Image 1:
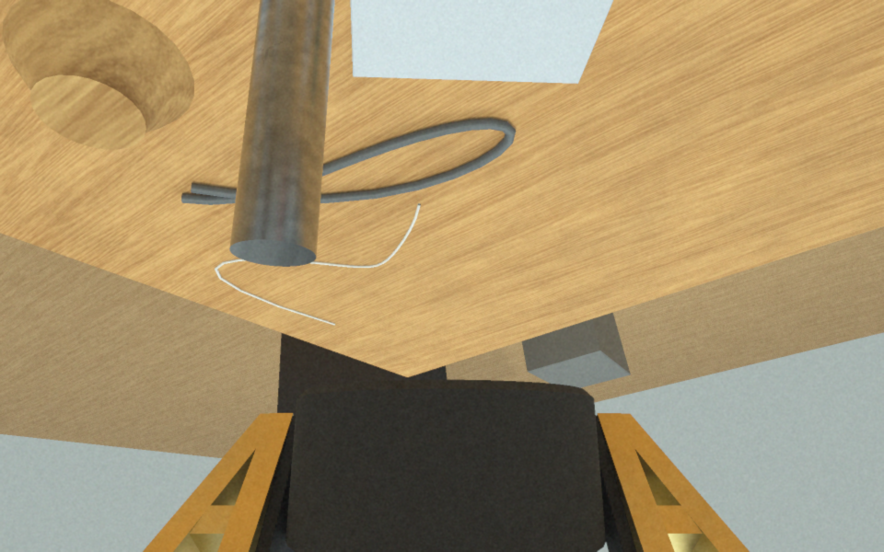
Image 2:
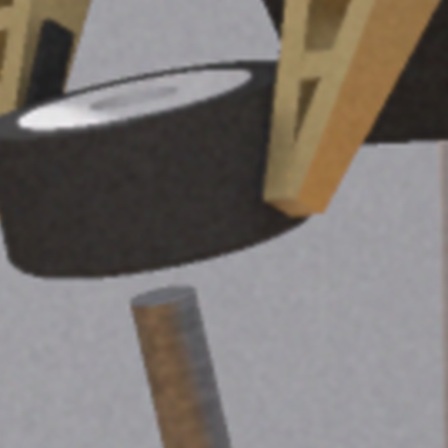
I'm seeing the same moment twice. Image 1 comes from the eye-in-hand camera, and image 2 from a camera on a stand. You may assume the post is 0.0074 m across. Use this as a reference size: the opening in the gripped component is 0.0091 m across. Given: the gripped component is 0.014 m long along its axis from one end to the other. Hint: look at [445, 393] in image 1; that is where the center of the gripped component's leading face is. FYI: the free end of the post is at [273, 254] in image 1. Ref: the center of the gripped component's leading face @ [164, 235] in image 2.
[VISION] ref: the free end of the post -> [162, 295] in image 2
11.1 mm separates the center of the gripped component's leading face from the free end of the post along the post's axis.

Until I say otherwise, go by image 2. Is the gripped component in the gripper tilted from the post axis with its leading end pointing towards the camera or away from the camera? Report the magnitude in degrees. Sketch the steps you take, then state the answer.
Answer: If it were straight, the gripped component would be seen about 78° from end-on
It's seen about 78° from end-on
Its back end leans 78 - 78 = 0°
Answer: 0°

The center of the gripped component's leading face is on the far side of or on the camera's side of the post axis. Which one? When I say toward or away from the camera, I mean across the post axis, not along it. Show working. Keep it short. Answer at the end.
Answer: Image 2: leading end at [164, 235], post at [162, 295]
Image 1: leading end at [445, 393], post at [273, 254]
Let g be the gap along the axis, d the offset away from image 2's camera, and s the offset to the right in image 2
s ≈ 1.6 mm
In image 2 it looks 5.7 mm out along the axis: 0.97 g + 0.24 d = 5.7
In image 1 it looks 19.3 mm across the axis (right is positive): -0.87 d + 0.5 s = 19.3
Solving: g = 11.1 mm, d = -21.3 mm
Answer: Camera's side

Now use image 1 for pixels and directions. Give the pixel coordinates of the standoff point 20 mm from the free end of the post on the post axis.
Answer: [250, 496]

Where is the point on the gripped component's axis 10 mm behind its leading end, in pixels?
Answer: [445, 490]

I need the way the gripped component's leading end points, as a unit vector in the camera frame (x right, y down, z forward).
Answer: [0.00, -0.96, 0.29]

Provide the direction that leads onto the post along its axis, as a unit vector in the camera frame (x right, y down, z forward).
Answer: [0.00, -0.96, 0.28]

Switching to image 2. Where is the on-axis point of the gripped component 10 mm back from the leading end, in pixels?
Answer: [142, 137]

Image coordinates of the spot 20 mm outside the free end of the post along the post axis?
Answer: [121, 118]

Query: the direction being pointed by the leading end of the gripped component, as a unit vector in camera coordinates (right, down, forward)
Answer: [0.22, 0.97, 0.03]

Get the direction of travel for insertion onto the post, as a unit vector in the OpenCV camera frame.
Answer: [0.23, 0.97, 0.03]

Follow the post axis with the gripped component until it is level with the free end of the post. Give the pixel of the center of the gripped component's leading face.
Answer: [189, 343]

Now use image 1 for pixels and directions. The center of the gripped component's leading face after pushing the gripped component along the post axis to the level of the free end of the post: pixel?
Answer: [445, 295]

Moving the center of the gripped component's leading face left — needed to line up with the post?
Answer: Yes

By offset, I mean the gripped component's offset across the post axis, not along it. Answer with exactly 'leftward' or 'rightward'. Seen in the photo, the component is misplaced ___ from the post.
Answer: rightward

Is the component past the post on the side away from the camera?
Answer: Yes

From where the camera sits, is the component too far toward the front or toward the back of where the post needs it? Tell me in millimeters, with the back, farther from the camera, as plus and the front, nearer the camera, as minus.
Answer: +12.6 mm
